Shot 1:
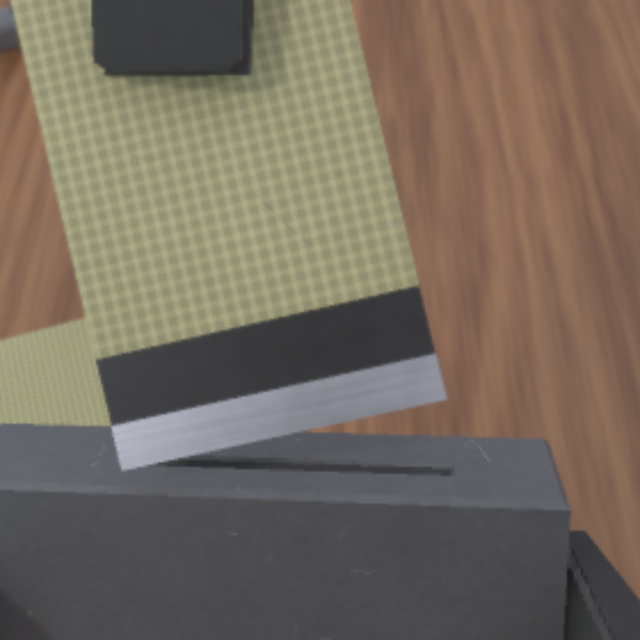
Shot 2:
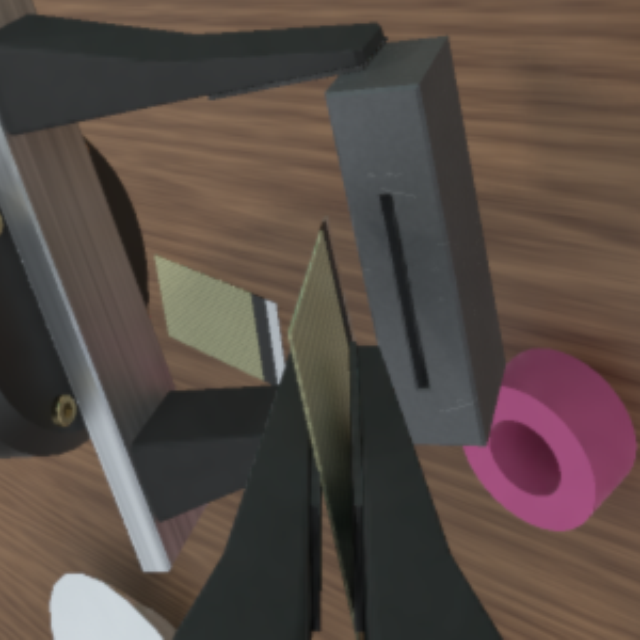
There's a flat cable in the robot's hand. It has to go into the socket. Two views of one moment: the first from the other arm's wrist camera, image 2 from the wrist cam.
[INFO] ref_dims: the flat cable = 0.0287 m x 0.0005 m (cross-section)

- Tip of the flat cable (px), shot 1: [282, 435]
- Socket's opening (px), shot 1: [287, 464]
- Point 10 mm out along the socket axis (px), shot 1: [286, 365]
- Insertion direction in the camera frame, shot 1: [0.03, 0.96, 0.28]
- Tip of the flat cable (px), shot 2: [348, 319]
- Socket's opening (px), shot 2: [404, 295]
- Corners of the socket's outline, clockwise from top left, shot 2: [378, 196], [391, 195], [429, 389], [417, 389]
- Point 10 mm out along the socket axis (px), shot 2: [388, 334]
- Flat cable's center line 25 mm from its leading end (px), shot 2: [340, 383]
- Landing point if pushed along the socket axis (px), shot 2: [360, 296]
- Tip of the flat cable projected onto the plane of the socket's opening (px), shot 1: [283, 498]
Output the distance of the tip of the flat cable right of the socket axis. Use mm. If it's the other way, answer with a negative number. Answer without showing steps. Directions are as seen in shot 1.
-0.5
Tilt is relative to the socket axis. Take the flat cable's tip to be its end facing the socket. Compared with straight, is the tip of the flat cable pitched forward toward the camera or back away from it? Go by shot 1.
The tip is pitched forward toward the camera.
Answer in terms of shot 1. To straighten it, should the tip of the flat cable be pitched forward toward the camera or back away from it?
The tip should be pitched back away from the camera.
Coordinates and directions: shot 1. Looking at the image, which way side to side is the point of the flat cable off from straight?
Right
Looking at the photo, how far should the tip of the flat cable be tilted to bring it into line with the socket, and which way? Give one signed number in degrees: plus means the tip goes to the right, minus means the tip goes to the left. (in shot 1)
-13°
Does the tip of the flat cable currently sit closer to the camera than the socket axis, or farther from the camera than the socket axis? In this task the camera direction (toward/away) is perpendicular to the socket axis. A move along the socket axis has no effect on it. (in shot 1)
Closer
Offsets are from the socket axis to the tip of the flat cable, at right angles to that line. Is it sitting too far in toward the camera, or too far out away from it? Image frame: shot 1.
Too far in toward the camera
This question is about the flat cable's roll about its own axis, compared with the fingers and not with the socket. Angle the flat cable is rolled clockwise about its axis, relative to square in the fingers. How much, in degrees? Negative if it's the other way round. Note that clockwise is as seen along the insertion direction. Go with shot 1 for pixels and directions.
-12
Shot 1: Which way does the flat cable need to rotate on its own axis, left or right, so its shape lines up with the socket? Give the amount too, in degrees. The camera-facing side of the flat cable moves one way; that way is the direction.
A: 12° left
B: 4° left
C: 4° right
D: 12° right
B
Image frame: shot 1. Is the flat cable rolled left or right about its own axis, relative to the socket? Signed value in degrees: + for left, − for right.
-4
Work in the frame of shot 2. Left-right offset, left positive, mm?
5.4 mm
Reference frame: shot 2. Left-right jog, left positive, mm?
-5.4 mm
